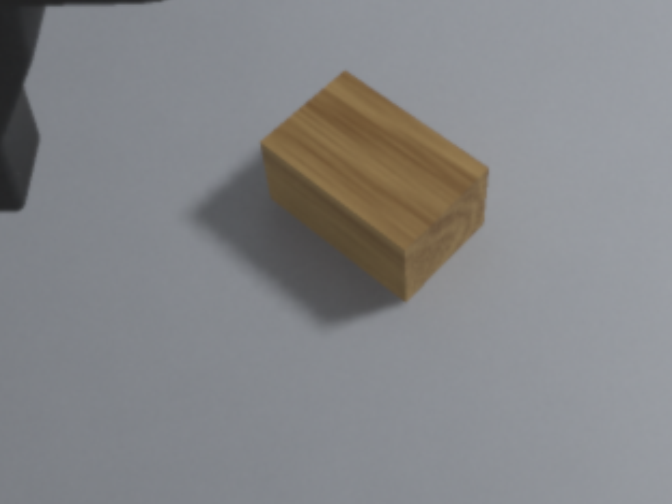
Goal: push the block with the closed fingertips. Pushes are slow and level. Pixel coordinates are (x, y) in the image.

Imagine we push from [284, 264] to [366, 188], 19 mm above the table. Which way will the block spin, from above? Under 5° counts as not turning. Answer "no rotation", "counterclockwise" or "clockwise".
no rotation
